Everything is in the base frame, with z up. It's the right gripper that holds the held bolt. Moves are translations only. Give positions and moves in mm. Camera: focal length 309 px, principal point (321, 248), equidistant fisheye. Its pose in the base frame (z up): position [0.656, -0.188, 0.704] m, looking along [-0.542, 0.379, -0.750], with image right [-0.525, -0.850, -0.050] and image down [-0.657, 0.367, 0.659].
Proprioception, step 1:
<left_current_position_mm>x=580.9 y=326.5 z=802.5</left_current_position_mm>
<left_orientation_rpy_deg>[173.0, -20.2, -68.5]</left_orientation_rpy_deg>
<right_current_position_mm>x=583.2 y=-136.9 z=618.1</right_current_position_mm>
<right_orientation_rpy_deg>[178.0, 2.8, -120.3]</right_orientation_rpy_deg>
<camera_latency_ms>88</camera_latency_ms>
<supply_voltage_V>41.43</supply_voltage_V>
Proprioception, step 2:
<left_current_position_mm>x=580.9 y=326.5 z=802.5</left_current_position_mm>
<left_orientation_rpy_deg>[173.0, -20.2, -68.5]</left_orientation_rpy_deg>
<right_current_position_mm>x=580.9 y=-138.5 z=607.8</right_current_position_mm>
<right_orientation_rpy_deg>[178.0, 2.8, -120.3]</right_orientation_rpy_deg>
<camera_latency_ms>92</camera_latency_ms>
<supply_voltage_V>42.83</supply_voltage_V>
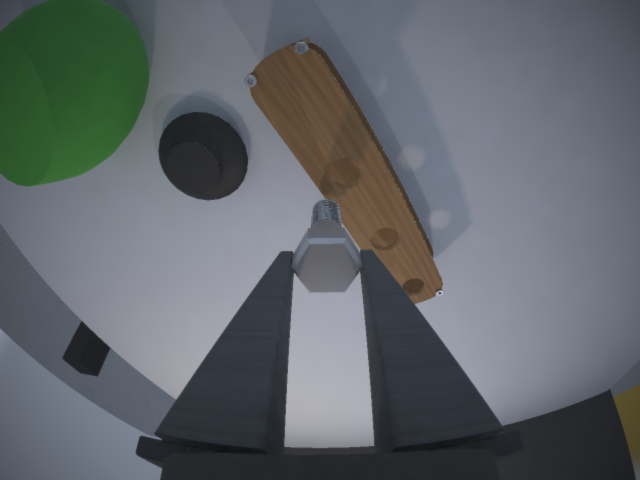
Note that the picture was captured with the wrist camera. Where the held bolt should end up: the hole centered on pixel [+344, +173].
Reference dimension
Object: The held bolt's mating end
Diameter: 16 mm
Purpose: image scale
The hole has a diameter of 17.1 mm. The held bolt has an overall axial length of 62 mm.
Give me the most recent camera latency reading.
92 ms

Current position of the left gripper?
x=580.9 y=326.5 z=802.5
